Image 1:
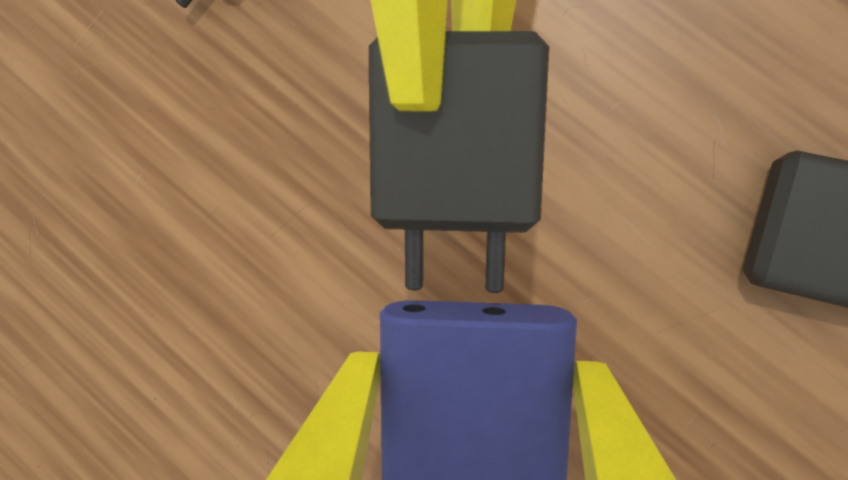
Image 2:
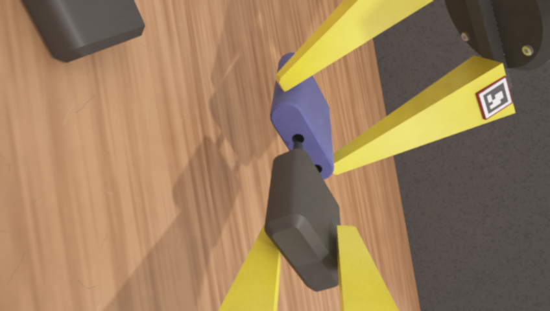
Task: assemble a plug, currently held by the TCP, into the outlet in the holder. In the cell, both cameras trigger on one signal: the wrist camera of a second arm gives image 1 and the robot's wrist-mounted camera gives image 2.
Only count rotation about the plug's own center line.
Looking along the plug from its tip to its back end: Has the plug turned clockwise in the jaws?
Yes

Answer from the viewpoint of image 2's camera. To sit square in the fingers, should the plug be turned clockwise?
Yes

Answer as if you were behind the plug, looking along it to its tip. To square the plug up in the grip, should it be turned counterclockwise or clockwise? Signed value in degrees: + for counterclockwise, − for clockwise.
-26

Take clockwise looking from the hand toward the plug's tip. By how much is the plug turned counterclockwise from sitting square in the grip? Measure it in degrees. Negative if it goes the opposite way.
26
